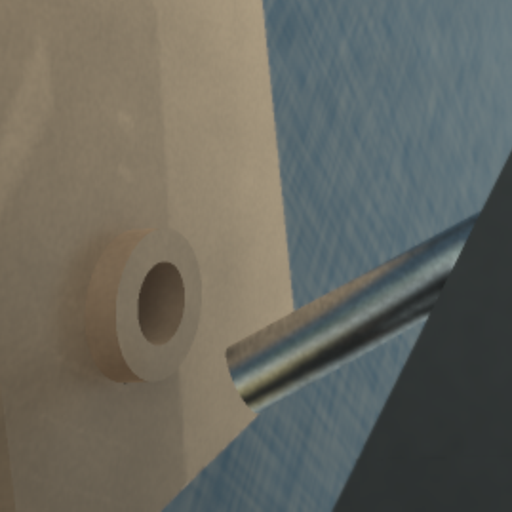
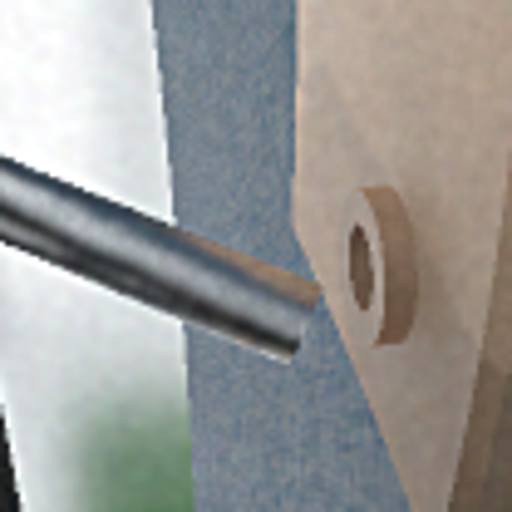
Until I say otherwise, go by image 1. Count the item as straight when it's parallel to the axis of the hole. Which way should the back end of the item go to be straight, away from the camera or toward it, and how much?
Toward the camera, 11 degrees.

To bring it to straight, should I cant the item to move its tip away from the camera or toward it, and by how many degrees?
Tip away from the camera, 11°

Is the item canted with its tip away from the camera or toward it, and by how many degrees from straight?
Tip toward the camera, 11°

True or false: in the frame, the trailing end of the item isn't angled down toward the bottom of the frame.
True

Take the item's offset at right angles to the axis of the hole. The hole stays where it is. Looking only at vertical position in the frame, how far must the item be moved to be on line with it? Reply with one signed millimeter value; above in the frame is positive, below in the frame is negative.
+8.6 mm

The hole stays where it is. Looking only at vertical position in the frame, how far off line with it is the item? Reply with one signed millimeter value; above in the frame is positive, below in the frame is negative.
-8.6 mm

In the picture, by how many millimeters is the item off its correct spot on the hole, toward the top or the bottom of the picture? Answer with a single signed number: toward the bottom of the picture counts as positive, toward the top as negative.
+8.6 mm

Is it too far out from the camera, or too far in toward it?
Too far out from the camera, 3.8 mm.

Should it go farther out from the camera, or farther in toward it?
Farther in toward the camera, 3.8 mm.
